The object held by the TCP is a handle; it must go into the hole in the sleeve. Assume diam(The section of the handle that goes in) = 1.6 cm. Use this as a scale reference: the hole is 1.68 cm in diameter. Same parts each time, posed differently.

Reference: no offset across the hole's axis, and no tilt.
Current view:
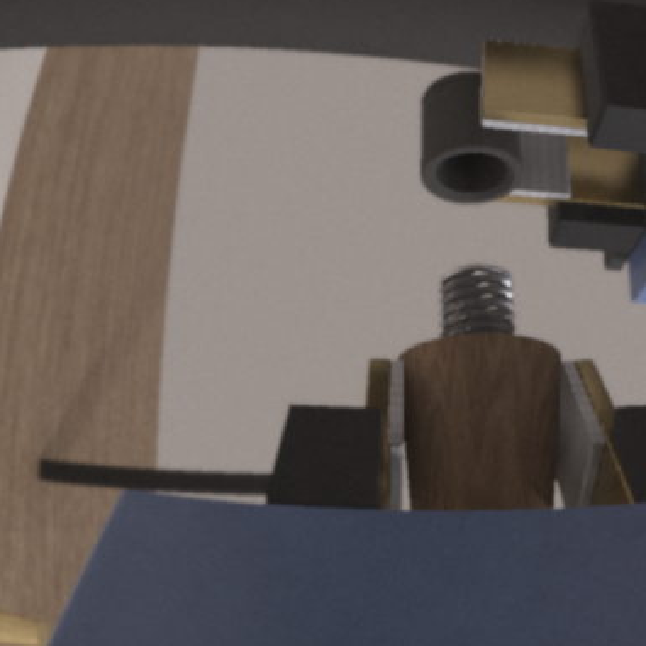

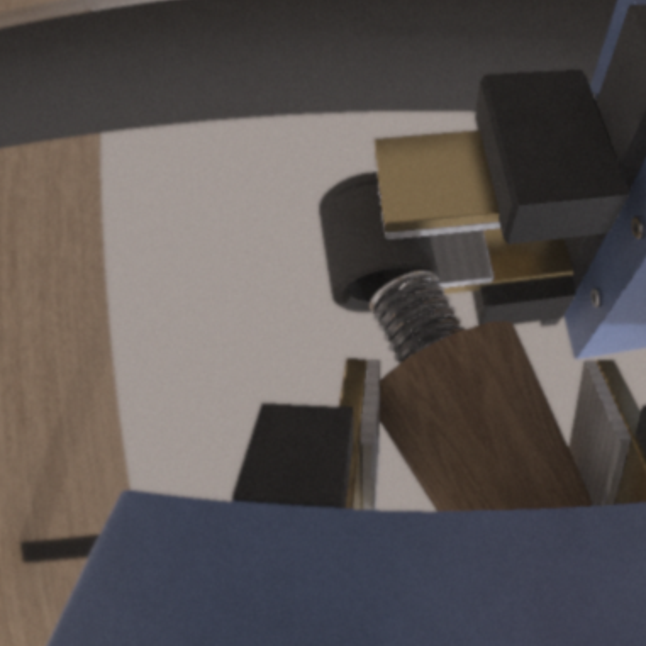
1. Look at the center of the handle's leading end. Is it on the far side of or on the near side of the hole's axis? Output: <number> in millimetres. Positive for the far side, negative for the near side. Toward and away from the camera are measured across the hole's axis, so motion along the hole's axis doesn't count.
-3.9

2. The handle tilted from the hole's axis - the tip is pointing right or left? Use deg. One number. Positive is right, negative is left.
-14

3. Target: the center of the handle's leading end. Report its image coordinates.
(402, 291)

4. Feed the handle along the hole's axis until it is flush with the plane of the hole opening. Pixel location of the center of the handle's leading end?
(399, 279)

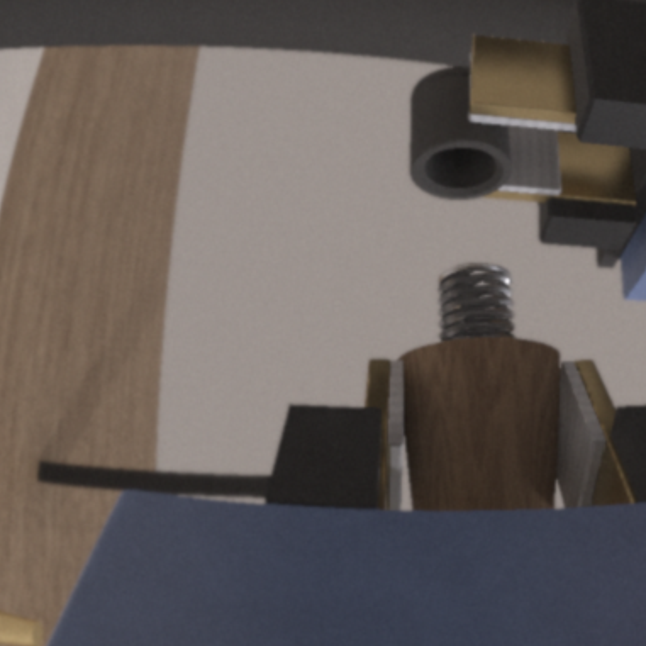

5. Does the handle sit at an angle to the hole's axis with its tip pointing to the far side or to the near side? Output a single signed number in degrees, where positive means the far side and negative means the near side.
-3

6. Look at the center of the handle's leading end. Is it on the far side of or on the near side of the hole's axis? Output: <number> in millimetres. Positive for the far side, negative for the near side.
-0.4

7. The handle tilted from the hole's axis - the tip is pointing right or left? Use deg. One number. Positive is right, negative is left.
-1

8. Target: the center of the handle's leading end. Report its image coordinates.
(474, 276)

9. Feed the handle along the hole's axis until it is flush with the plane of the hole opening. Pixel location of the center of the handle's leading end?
(470, 171)

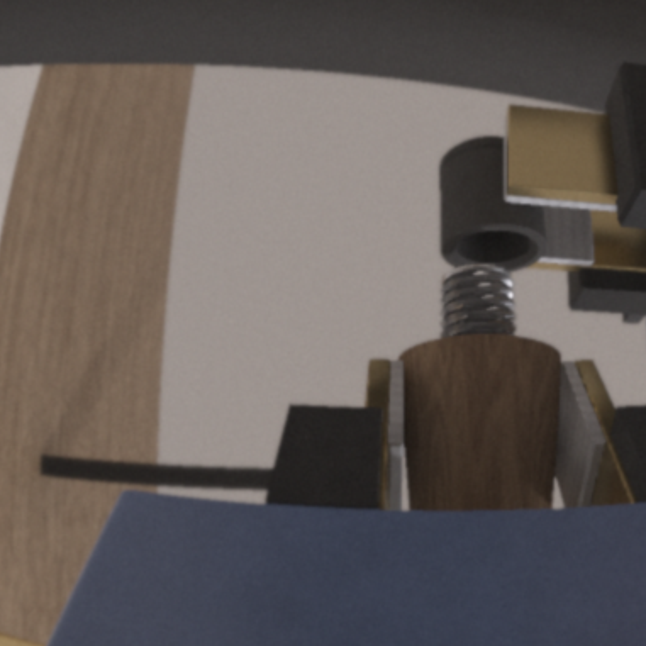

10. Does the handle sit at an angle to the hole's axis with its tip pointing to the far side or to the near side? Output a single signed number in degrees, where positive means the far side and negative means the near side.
0

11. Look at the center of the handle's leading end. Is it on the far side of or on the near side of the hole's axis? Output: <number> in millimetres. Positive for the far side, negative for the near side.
-3.2

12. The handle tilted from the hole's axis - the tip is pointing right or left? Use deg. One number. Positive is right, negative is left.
0

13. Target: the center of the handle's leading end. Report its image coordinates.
(477, 278)

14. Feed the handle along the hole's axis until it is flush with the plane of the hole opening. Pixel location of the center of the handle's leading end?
(476, 246)

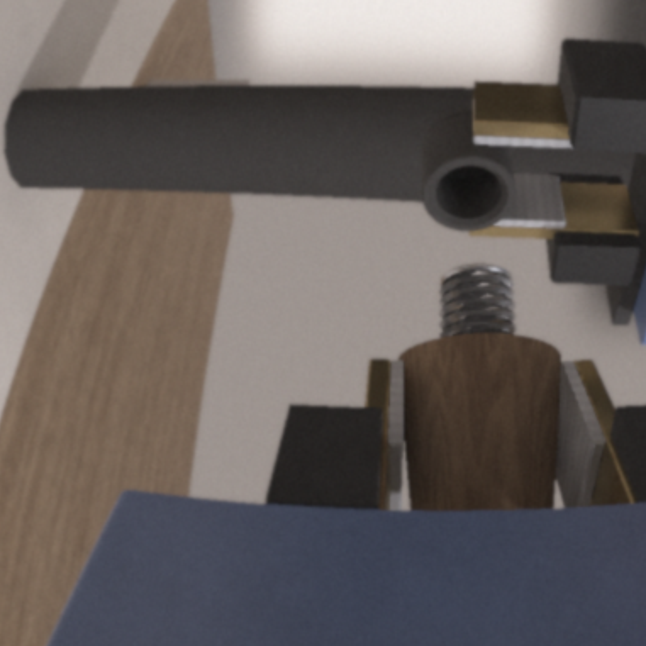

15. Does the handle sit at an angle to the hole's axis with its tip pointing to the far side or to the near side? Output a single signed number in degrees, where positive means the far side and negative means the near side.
-19

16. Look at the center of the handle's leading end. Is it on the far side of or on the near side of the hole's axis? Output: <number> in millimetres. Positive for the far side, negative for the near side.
-2.3

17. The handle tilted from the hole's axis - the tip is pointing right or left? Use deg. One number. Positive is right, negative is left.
2

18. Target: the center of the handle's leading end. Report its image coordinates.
(476, 279)

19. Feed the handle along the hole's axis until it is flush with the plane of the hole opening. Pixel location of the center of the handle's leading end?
(468, 188)

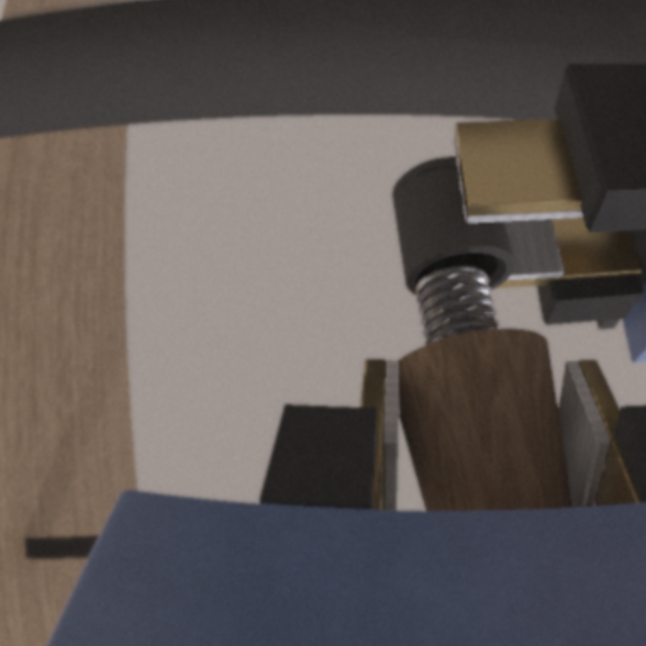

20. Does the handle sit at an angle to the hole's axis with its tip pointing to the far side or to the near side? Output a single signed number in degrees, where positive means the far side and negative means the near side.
0

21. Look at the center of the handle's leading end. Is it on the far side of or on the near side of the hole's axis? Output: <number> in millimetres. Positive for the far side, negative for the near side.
0.8

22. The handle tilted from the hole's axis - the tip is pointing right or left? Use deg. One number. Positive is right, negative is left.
-1

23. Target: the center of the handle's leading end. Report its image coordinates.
(450, 283)

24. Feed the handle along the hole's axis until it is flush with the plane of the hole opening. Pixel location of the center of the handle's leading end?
(450, 280)

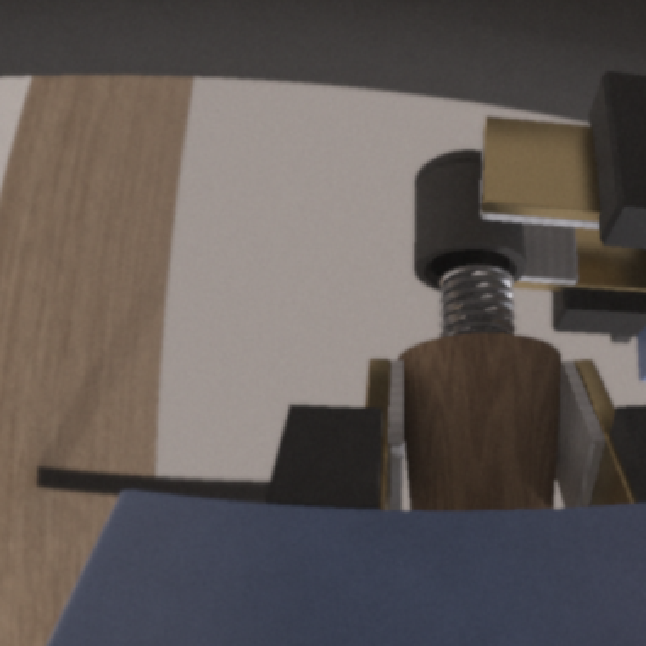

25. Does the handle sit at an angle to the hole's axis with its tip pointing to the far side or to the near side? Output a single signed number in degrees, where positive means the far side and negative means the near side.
0

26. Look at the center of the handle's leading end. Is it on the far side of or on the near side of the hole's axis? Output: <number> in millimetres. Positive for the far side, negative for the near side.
1.9

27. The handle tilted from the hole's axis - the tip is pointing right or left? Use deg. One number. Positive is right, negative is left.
0

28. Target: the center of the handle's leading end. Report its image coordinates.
(476, 279)

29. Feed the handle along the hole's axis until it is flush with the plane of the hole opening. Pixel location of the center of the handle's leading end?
(476, 275)
